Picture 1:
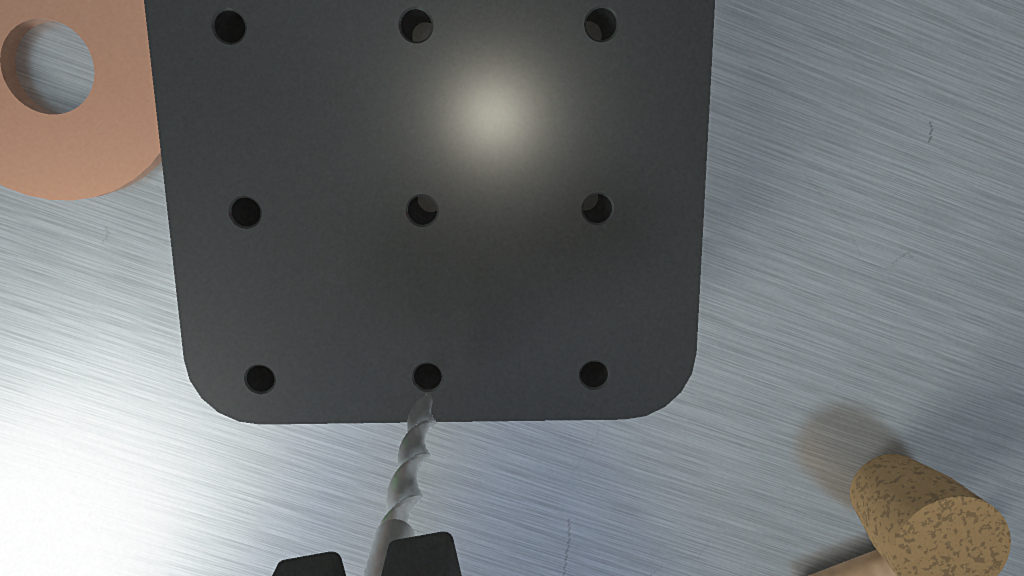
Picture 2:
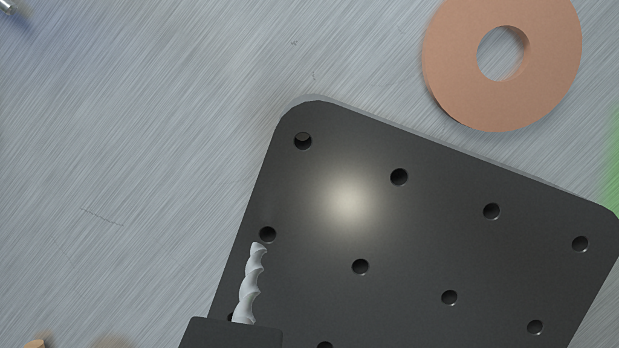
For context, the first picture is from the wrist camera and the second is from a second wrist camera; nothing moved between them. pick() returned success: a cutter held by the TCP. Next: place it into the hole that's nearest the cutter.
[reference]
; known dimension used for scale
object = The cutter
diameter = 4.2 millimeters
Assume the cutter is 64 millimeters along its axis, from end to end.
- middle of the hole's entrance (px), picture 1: (427, 377)
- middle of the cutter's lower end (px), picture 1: (425, 406)
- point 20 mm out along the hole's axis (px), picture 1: (415, 427)
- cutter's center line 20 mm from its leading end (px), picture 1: (411, 467)
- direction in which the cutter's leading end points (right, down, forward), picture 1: [-0.02, -0.22, 0.97]
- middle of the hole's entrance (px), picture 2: (267, 234)
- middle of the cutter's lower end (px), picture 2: (259, 247)
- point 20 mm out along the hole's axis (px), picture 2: (261, 266)
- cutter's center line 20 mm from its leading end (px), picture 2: (251, 284)
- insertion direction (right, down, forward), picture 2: [-0.02, -0.22, 0.97]
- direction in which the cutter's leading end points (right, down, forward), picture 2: [-0.02, -0.22, 0.97]
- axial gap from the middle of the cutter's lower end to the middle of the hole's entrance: 8.9 mm
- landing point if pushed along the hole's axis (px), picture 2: (262, 234)
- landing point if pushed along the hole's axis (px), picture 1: (430, 385)
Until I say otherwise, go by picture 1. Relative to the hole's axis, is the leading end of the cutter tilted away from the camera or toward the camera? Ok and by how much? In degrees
0°
